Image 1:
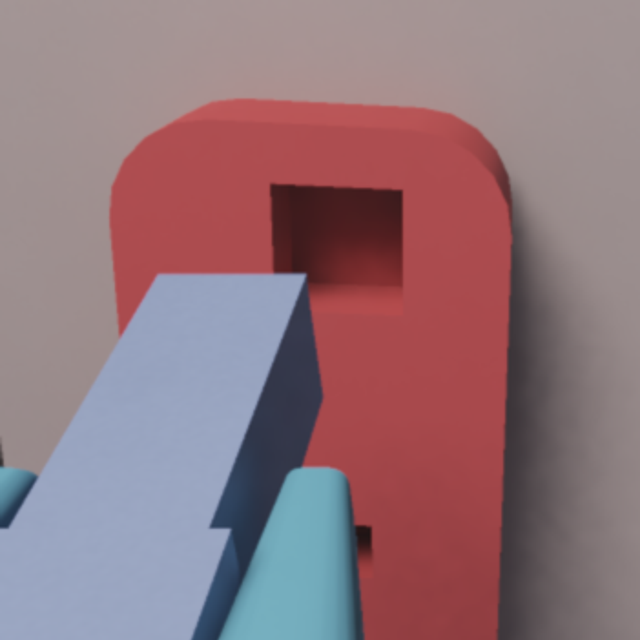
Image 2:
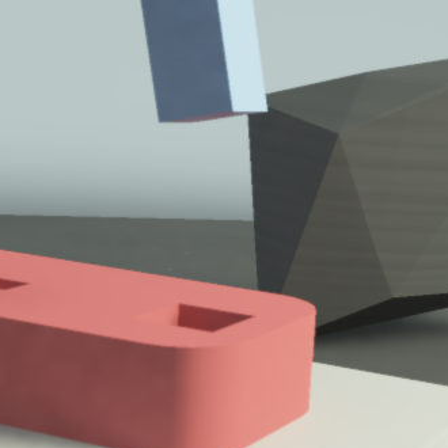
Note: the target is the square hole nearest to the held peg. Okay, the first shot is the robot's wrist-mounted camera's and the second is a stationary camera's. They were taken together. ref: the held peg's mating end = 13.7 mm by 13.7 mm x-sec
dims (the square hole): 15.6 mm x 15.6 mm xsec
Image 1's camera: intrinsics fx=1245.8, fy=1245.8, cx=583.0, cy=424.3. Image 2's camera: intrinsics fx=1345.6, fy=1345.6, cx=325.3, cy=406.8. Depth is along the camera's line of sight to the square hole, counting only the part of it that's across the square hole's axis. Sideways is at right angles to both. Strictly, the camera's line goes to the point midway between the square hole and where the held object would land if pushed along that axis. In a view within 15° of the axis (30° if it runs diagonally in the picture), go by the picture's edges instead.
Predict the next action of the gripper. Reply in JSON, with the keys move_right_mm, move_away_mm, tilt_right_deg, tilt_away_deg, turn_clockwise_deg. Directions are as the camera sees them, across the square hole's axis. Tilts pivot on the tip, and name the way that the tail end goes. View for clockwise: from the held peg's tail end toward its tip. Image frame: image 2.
{"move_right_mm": -1.8, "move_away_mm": -3.9, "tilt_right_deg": 11, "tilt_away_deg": -8, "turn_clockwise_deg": 4}

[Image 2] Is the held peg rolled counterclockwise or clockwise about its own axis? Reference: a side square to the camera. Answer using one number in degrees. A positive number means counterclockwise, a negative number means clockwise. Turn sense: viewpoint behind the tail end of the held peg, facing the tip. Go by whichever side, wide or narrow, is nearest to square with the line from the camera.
-25
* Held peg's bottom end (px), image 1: (243, 337)
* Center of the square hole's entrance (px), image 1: (337, 251)
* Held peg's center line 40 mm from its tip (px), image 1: (114, 636)
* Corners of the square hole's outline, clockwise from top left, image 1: (269, 183), (402, 189), (402, 315), (274, 310)
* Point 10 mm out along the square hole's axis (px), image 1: (325, 272)
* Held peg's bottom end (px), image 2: (213, 117)
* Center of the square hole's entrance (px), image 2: (194, 317)
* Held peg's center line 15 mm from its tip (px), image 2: (200, 24)
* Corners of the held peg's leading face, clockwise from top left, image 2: (158, 123), (233, 111), (267, 111), (195, 122)
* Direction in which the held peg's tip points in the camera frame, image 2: [0.13, 0.98, 0.16]
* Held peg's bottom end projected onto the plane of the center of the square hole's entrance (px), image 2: (205, 312)
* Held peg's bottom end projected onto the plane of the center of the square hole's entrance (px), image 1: (301, 251)

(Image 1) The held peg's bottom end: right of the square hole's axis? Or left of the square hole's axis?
Left

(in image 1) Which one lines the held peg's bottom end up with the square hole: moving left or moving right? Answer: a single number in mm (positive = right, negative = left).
4
